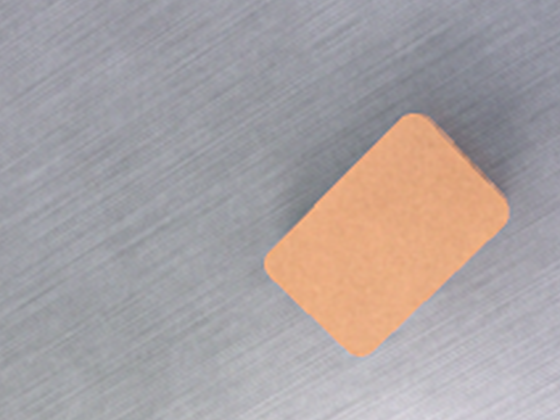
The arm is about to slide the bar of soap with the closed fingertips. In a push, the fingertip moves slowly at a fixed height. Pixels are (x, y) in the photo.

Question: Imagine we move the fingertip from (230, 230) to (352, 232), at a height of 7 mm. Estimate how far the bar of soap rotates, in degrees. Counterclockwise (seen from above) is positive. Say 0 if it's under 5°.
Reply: 12
